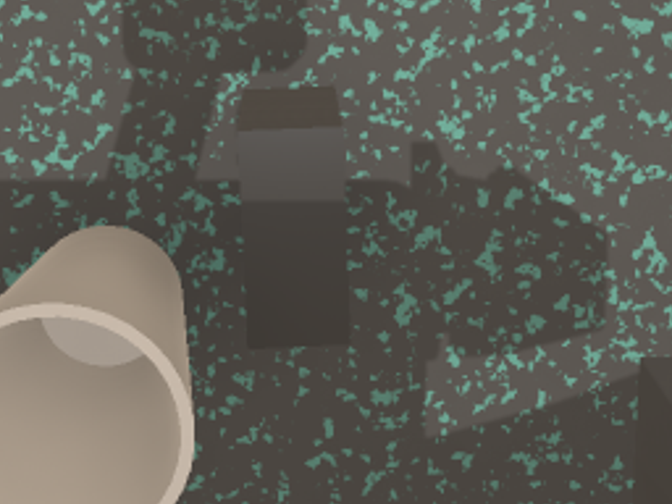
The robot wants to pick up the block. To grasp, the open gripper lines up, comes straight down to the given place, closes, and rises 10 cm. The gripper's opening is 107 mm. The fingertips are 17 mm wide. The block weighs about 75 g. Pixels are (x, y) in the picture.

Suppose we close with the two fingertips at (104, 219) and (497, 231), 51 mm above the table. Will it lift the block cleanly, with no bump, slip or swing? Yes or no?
No
